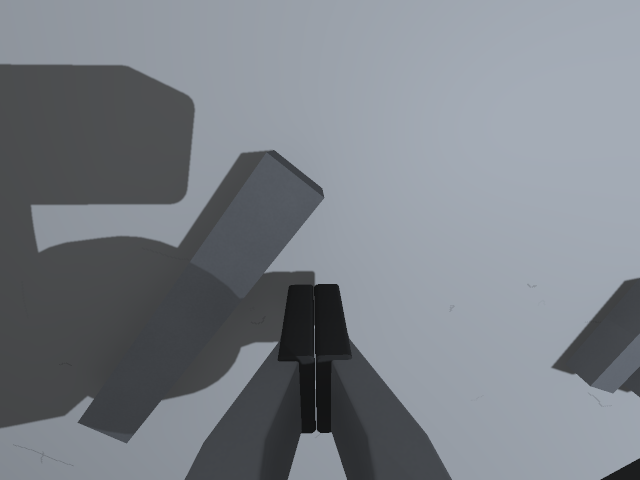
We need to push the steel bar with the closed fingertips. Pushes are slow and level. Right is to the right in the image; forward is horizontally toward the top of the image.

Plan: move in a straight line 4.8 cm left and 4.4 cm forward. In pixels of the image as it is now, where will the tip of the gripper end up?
(152, 195)

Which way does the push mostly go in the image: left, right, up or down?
left

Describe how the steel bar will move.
It slides, and turns counterclockwise by about 40° (seen from above).

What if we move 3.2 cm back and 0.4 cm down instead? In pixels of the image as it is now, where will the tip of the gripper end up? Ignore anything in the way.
(314, 374)

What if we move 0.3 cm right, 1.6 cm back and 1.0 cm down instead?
(322, 333)
